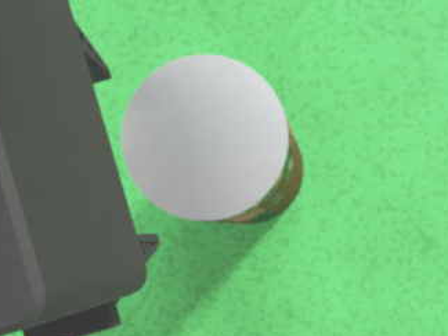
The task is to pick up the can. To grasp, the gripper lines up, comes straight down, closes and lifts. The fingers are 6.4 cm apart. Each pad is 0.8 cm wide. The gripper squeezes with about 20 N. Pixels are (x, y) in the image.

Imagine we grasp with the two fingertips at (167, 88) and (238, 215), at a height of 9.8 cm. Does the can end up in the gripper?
No.
